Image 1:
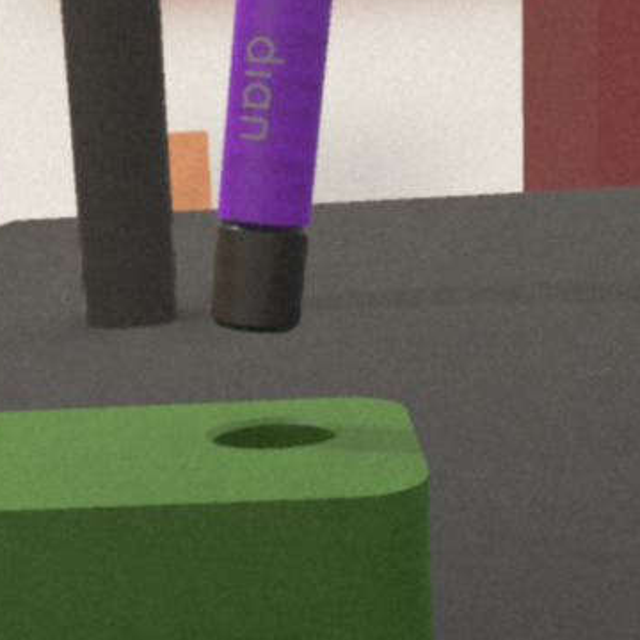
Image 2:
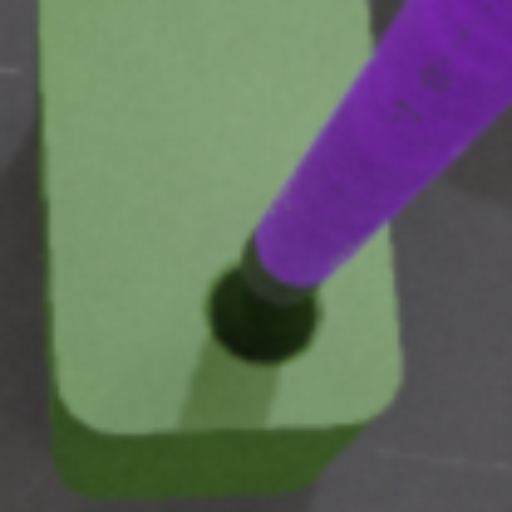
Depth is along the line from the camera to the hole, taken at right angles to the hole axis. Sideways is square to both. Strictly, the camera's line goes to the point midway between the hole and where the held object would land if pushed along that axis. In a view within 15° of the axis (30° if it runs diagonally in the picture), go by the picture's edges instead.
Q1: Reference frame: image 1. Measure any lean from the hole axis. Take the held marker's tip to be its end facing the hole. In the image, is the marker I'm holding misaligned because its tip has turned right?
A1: No
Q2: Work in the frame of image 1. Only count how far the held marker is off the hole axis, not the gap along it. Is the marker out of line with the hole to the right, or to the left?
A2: left
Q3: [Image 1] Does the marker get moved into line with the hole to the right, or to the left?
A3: right
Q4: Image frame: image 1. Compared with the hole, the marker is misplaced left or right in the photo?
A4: Left
